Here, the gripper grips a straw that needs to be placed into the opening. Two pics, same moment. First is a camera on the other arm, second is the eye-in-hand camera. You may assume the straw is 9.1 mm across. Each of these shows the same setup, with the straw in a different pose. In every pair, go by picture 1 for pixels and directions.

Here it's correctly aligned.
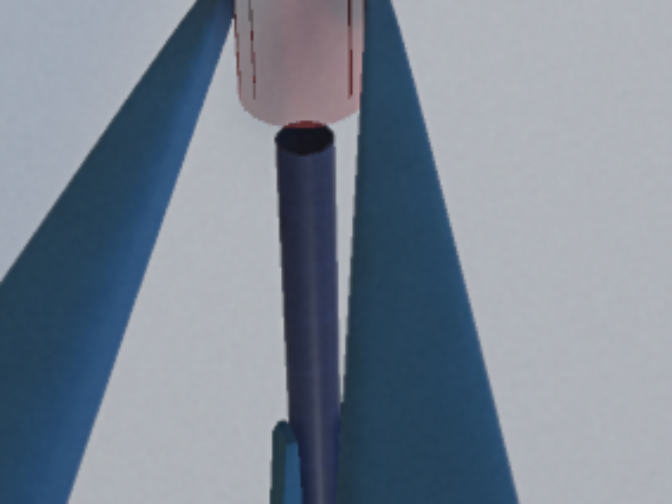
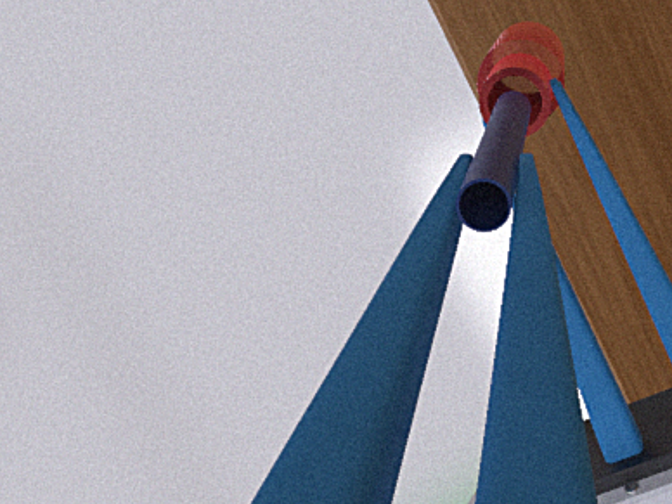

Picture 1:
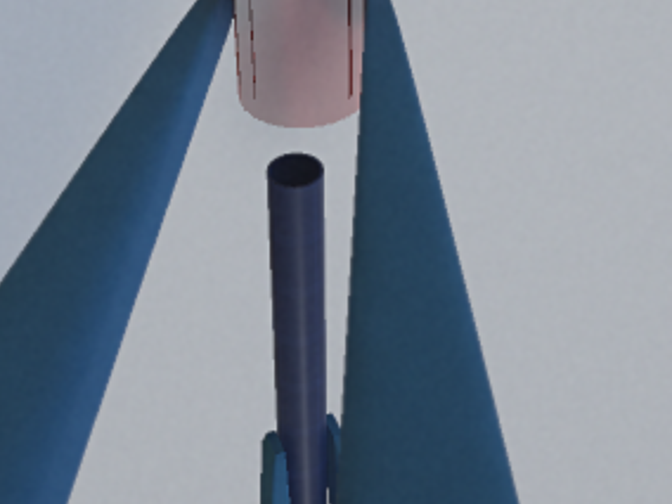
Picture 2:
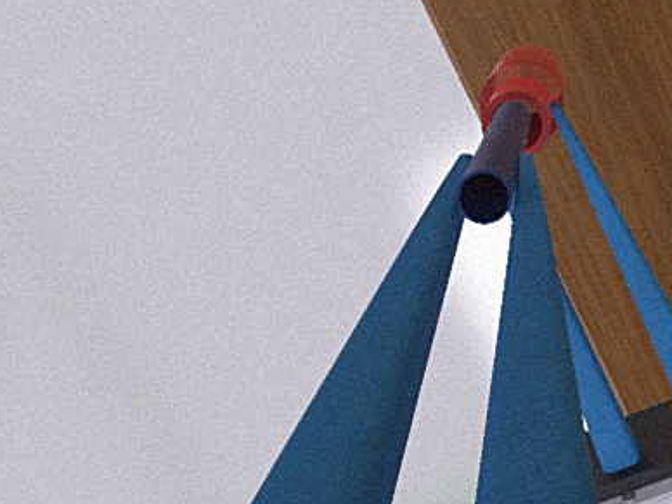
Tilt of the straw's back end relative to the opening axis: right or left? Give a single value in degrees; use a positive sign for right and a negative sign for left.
-0.6
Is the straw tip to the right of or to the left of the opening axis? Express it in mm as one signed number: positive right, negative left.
-1.7

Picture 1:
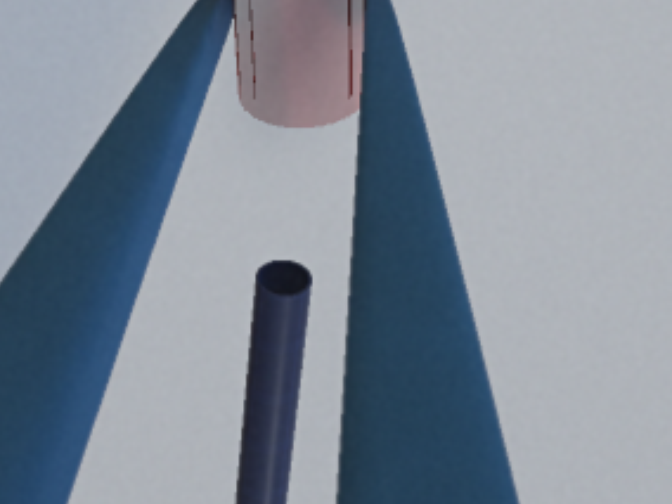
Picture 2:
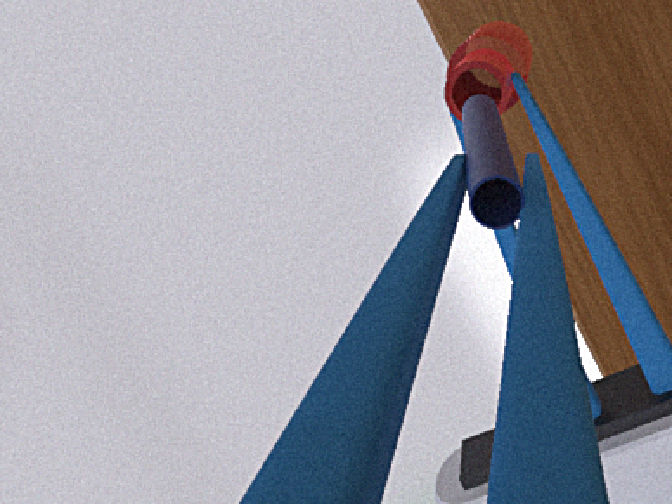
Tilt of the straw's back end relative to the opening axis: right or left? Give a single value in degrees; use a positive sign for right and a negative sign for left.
-6.7
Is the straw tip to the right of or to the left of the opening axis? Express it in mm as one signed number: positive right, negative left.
-4.1

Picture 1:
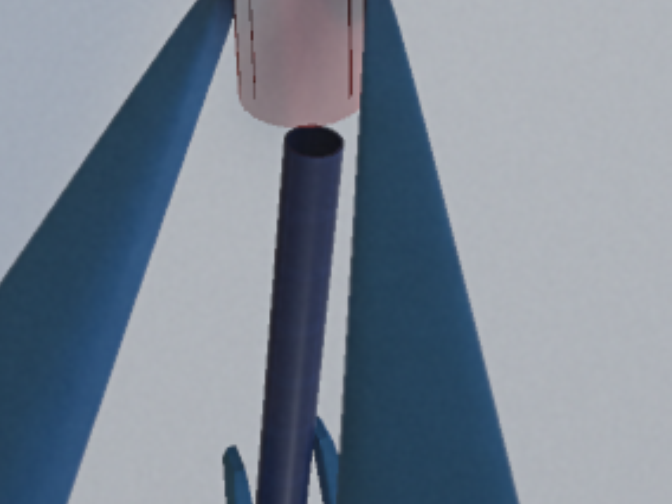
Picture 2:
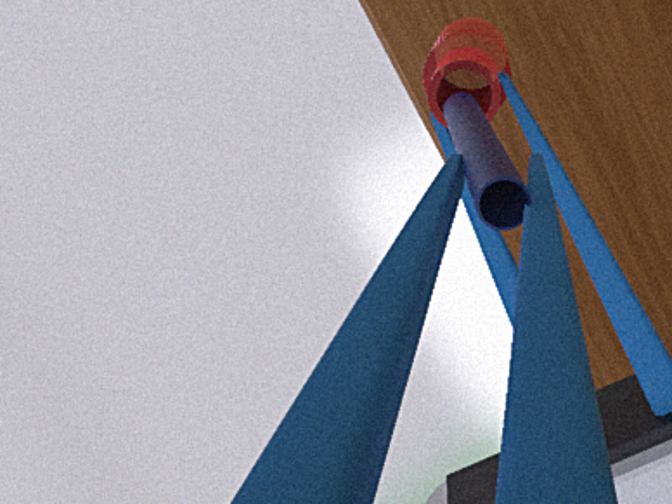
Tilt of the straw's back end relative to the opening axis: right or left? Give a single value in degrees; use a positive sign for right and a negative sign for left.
-5.8
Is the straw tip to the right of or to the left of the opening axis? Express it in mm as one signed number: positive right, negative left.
1.3
